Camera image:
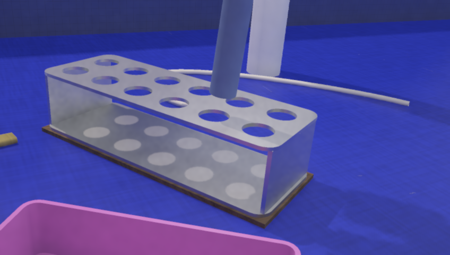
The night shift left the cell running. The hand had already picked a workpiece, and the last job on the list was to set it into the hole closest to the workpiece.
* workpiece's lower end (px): (222, 93)
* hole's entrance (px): (214, 115)
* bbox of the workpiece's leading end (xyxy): [209, 88, 236, 99]
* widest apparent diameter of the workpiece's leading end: 27 px
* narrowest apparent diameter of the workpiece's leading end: 10 px
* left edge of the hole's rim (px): (198, 114)
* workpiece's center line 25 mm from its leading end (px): (229, 56)
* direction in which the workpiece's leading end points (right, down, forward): [-0.15, 0.89, 0.44]
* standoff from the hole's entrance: 16.8 mm
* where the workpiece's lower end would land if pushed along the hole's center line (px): (220, 117)
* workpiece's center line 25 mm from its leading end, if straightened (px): (225, 55)
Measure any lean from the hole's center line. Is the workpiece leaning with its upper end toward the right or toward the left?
Its upper end is leaning toward the right.
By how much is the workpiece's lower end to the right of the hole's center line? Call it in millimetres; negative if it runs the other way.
4.6
